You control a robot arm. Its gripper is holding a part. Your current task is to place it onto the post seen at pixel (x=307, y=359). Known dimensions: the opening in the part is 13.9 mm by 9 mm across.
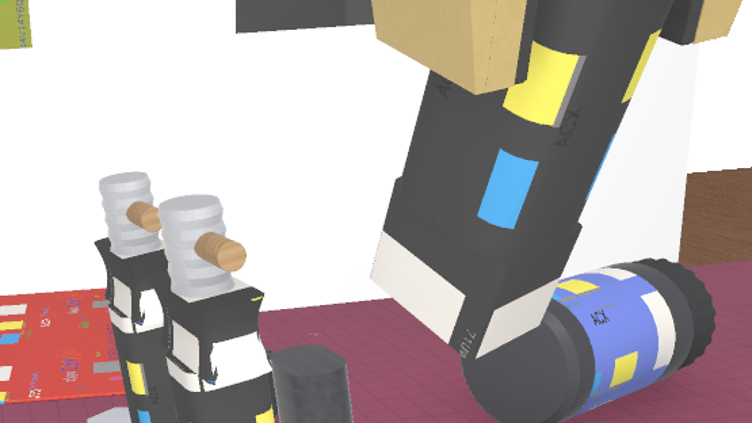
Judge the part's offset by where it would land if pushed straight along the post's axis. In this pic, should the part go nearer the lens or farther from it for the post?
Farther

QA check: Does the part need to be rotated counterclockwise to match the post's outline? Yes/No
No

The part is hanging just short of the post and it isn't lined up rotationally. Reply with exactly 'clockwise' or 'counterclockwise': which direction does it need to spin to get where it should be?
clockwise

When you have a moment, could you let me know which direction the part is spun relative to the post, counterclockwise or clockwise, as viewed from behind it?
Counterclockwise

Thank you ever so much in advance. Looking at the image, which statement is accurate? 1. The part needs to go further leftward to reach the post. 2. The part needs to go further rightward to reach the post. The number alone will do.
1

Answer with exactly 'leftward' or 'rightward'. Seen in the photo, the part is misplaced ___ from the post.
rightward

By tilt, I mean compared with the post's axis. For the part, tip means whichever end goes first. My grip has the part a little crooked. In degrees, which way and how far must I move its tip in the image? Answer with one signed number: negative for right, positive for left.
-16°

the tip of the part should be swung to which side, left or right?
right

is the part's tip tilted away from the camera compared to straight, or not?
yes

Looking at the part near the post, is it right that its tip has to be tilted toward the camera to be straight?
Yes

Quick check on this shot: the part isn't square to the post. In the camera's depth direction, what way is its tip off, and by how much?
Away from the camera, 25°
